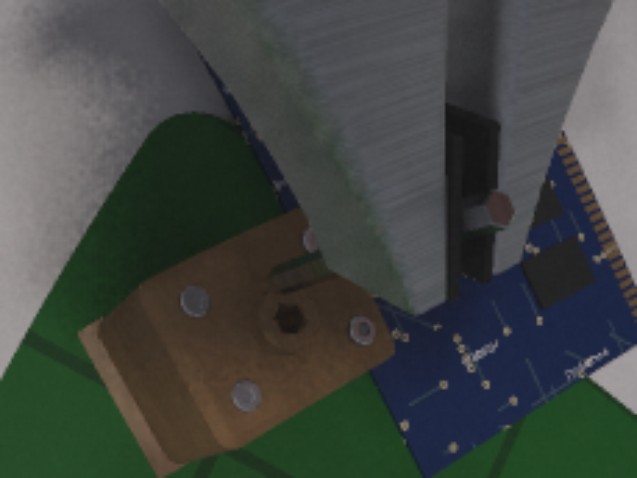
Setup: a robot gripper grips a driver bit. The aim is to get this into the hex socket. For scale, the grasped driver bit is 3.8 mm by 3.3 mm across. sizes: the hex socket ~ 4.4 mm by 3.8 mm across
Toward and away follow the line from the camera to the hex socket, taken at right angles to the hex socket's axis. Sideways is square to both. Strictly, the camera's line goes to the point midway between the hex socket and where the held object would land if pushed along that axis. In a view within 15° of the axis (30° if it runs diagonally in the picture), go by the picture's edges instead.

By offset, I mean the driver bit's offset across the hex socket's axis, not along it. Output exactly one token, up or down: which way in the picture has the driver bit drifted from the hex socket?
up
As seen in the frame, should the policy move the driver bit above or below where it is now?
Below
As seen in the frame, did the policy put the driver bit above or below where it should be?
Above
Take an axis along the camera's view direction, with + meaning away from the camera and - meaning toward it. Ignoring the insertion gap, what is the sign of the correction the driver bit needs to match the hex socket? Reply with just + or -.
+
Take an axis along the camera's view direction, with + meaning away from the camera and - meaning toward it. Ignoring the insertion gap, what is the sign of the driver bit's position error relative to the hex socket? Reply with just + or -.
-
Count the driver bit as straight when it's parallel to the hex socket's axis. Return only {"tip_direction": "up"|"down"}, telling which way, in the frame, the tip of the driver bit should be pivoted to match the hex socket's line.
{"tip_direction": "down"}
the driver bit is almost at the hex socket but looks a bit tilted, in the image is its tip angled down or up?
its tip is angled up.
